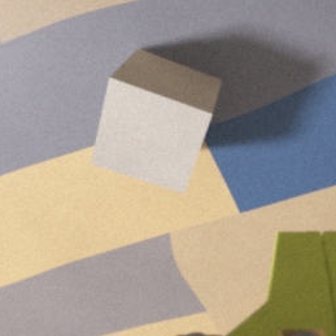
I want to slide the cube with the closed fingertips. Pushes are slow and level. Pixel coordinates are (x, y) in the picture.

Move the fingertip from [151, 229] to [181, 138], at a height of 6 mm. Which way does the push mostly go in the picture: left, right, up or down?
up

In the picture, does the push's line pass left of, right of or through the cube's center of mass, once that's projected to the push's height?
Right of it

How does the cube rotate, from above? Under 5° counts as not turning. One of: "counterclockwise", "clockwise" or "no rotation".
counterclockwise
